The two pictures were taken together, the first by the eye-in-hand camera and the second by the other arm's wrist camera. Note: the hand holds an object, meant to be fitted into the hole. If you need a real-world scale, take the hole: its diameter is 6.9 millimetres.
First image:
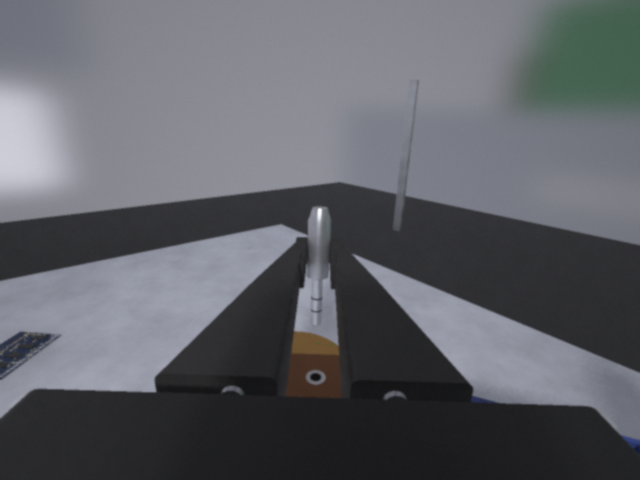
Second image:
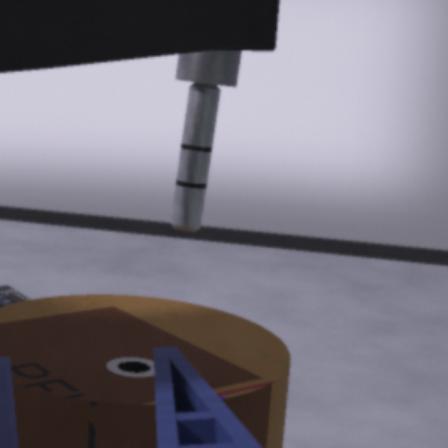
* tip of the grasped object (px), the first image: (315, 324)
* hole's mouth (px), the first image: (315, 377)
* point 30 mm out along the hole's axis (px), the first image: (317, 333)
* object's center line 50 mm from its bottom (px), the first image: (318, 241)
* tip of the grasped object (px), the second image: (184, 229)
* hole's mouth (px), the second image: (134, 367)
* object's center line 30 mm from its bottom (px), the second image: (205, 83)
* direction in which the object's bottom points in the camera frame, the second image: [-0.12, 0.98, 0.17]
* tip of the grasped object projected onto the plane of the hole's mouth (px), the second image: (176, 357)
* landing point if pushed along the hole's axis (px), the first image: (314, 363)

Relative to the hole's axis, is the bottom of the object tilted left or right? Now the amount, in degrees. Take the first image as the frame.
0°

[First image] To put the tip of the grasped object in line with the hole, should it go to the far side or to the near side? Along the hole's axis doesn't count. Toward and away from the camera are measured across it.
near side

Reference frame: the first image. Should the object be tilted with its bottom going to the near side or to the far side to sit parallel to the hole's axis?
far side

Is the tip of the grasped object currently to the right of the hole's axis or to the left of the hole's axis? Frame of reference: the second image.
right
